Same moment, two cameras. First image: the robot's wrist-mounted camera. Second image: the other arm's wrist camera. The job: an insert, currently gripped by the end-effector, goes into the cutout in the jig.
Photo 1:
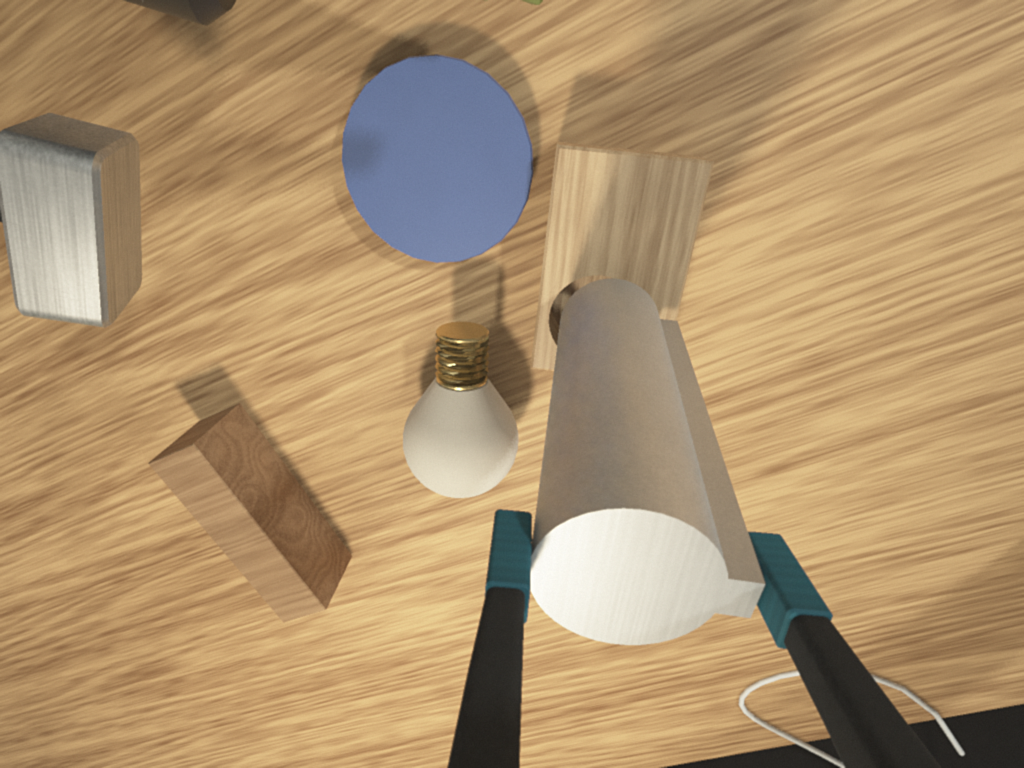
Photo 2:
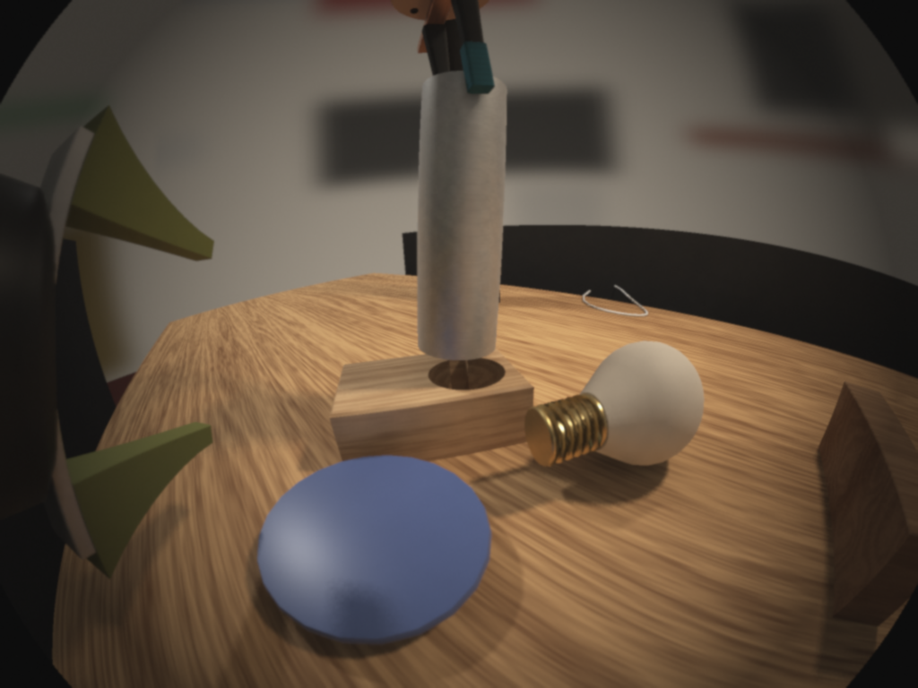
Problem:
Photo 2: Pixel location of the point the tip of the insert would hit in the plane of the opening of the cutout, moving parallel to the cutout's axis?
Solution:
(458, 369)
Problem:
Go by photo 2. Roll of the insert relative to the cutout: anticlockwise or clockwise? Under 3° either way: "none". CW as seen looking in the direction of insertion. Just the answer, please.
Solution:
none
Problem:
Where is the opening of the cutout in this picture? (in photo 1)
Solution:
(594, 320)
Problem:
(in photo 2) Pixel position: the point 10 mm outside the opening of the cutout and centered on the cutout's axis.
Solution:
(465, 354)
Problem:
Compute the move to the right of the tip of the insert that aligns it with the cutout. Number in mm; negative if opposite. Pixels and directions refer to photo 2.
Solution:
+4
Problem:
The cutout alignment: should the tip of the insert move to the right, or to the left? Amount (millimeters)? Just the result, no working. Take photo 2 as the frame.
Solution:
4 mm right
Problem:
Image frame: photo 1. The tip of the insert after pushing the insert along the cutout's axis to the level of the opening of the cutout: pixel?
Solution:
(606, 314)
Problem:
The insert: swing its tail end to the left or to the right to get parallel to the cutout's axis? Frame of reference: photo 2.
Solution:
left
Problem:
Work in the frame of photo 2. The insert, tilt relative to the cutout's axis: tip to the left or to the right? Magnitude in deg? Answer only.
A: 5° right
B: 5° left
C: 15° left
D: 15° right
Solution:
B
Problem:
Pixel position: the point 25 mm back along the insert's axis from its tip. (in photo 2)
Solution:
(458, 298)
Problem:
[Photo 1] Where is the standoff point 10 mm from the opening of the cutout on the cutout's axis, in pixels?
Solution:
(596, 328)
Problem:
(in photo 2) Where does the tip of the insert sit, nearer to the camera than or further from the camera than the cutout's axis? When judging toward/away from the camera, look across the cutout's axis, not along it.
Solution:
further
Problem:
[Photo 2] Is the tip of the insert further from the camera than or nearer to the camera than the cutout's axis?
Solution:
further
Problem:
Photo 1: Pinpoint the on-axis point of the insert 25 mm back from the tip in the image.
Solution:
(610, 351)
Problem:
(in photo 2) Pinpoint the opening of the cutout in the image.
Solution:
(466, 371)
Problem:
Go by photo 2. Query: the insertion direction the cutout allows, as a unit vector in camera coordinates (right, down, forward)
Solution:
[0.05, 0.94, 0.34]
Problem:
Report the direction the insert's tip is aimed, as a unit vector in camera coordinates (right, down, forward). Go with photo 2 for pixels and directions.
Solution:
[-0.03, 0.93, 0.36]
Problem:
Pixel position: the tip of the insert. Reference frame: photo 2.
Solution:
(456, 344)
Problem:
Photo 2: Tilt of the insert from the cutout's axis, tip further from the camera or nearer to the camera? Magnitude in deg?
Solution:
1° further
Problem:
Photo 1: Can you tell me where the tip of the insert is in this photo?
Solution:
(609, 325)
